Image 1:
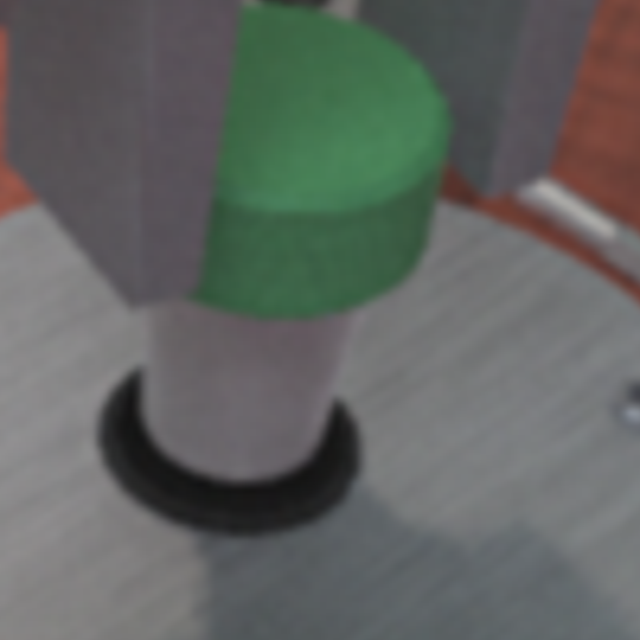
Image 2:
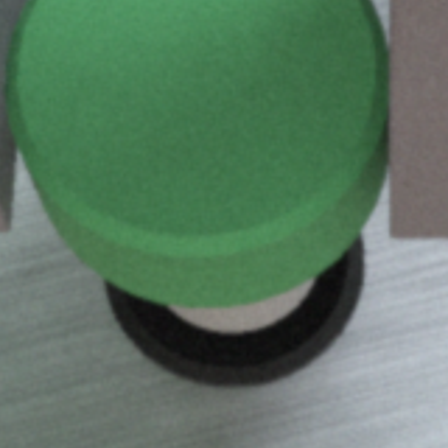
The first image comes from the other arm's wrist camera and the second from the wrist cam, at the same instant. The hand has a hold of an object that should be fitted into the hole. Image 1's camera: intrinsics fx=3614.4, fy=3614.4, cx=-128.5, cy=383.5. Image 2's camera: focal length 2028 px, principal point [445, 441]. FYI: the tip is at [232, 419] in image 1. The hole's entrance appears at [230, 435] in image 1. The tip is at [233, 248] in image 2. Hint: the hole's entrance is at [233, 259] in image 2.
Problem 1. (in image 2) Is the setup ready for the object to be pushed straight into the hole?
Yes. It's lined up and straight, so slide it straight in.
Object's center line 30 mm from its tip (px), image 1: [277, 123]
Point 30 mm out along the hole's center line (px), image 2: [201, 101]
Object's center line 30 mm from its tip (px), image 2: [200, 86]
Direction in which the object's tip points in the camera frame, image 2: [-0.03, 0.27, 0.96]
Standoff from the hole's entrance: 2 mm
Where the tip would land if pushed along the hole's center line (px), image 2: [235, 257]
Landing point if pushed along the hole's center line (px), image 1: [230, 436]

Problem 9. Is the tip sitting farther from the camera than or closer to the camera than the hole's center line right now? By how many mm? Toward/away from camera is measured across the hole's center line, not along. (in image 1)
0 mm
